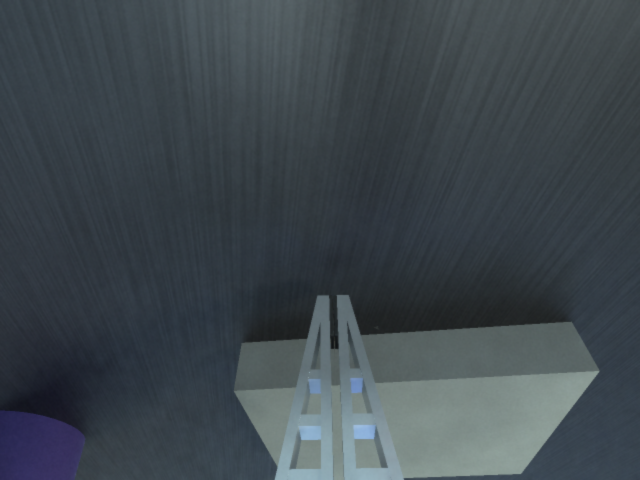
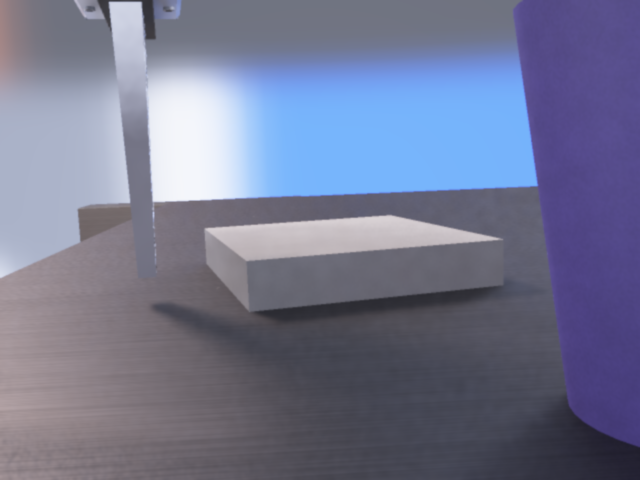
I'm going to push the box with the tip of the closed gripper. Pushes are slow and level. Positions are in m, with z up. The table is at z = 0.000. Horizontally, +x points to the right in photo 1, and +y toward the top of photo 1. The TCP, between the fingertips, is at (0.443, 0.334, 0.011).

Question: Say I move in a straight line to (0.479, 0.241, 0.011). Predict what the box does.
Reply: It slides along with almost no turn.

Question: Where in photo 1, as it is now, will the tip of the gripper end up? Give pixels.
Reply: (403, 422)

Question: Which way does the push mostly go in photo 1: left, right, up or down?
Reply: down
